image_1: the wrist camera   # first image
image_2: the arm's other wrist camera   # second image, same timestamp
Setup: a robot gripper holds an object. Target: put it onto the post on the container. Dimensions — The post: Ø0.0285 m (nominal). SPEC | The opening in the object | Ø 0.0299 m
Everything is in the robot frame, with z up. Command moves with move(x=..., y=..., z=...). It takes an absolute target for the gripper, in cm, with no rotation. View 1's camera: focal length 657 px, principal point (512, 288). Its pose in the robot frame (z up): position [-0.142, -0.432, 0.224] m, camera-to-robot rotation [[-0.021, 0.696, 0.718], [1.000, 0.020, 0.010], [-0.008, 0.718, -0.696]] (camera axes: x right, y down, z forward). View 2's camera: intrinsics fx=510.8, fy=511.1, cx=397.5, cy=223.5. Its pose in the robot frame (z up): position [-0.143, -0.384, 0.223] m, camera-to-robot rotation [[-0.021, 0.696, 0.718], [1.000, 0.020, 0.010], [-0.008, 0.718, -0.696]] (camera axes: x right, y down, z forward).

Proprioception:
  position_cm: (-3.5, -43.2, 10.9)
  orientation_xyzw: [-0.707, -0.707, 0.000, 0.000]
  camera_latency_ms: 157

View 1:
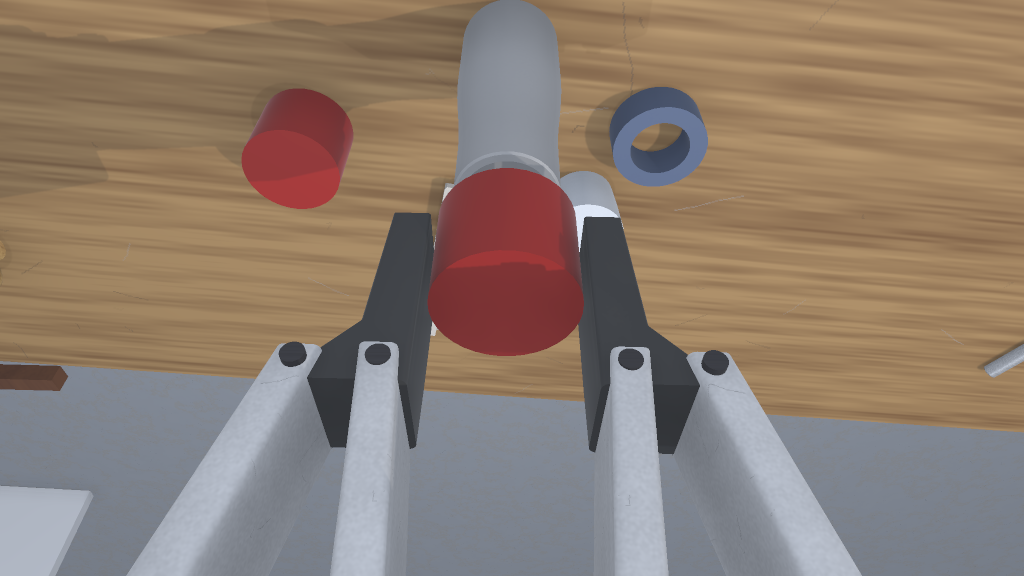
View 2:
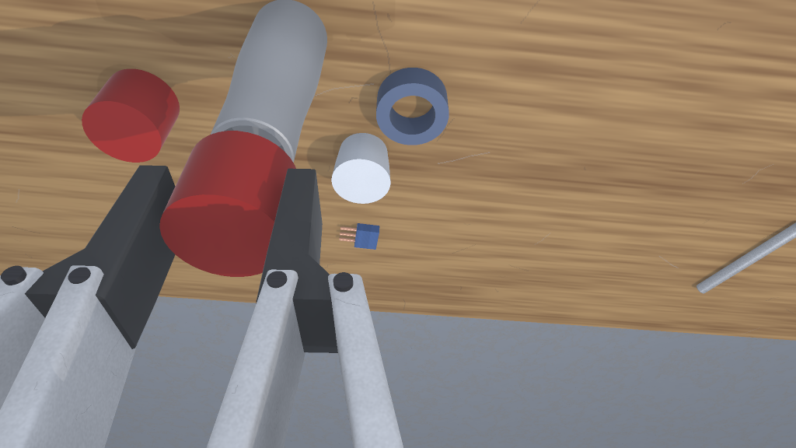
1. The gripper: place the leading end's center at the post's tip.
move(x=-3.5, y=-43.2, z=9.8)
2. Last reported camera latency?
157 ms
